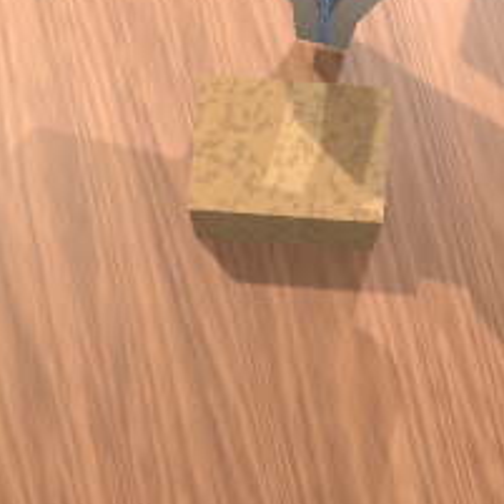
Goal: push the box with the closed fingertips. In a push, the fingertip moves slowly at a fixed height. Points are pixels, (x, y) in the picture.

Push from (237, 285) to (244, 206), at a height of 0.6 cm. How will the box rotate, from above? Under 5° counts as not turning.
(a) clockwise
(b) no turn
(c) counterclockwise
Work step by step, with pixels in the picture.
In the picture, it goes mostly up.
The center of mass is at (289, 165). Projected to the push's height, it's at (289, 175).
The push's line passes left of the center of mass.
Pushing up, left of the center of mass, turns it clockwise.
Answer: a
